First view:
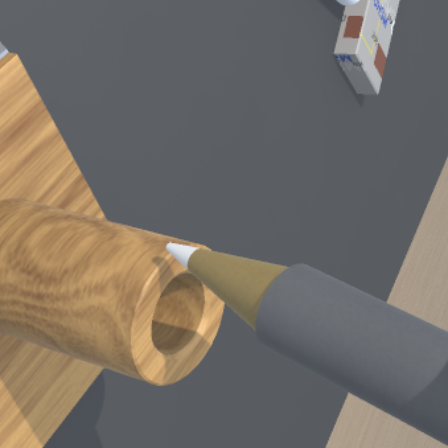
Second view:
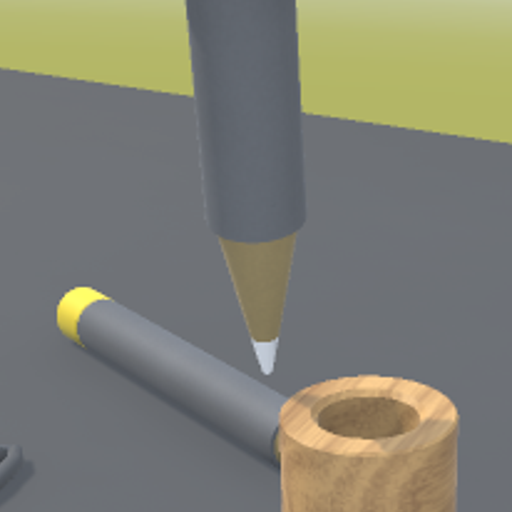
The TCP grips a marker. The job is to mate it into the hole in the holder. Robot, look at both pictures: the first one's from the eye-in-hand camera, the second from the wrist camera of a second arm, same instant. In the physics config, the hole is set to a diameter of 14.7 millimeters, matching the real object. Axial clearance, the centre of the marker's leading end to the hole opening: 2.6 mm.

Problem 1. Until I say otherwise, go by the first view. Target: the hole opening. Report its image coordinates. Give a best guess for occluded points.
(182, 315)
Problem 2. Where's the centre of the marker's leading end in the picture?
(169, 246)
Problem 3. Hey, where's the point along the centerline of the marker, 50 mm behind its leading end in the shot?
(423, 375)
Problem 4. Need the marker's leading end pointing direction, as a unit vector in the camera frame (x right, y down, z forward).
[-0.82, -0.33, 0.46]
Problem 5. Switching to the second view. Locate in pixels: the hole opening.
(368, 412)
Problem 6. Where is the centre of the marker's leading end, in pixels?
(267, 371)
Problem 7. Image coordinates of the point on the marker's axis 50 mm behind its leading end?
(243, 40)
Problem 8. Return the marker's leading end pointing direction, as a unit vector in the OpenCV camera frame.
[0.03, 0.74, 0.67]
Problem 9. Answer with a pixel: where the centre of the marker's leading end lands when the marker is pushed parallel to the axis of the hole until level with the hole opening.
(268, 388)
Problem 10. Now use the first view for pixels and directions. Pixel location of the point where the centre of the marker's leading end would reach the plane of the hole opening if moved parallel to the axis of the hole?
(156, 243)
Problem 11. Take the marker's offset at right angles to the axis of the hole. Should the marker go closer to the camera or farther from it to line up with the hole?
Farther
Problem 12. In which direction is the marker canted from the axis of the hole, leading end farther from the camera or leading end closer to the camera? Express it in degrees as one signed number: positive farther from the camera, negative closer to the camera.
3
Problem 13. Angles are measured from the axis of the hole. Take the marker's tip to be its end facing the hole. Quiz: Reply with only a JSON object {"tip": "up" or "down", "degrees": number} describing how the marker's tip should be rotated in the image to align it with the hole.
{"tip": "down", "degrees": 10}
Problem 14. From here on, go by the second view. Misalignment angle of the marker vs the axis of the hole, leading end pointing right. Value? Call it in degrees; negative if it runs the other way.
1
